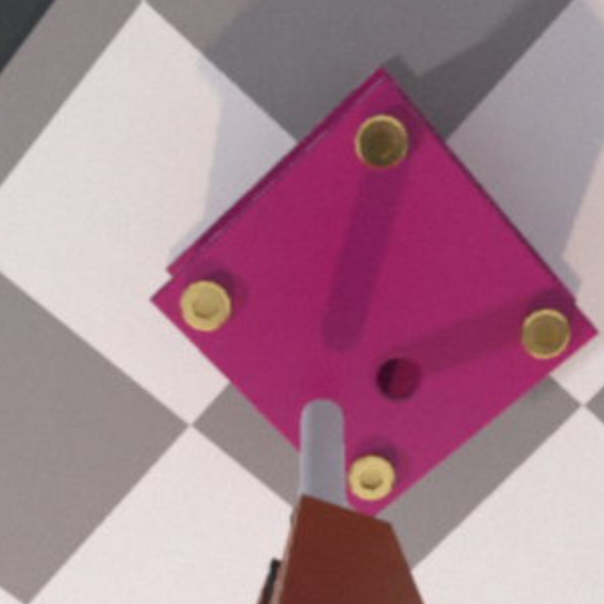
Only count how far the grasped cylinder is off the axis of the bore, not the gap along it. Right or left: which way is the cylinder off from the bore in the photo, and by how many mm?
Left, 10.6 mm
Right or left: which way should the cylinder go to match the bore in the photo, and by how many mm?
Right, 10.6 mm
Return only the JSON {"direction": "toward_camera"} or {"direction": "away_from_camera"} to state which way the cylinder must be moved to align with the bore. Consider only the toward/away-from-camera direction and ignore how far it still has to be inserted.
{"direction": "toward_camera"}
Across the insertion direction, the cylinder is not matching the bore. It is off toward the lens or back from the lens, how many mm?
Back from the lens, 2.6 mm.
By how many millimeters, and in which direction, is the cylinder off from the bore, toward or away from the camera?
2.6 mm away from the camera
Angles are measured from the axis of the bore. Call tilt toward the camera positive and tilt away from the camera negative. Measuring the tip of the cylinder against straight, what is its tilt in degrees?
+6°
